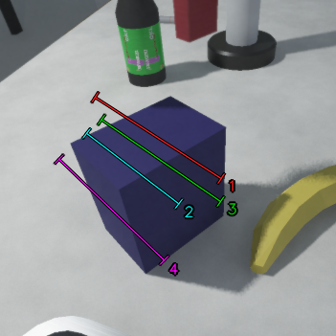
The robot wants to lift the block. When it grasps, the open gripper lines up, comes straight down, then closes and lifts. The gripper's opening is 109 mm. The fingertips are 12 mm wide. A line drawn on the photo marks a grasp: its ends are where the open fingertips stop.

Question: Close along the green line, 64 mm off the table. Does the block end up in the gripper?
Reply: Yes
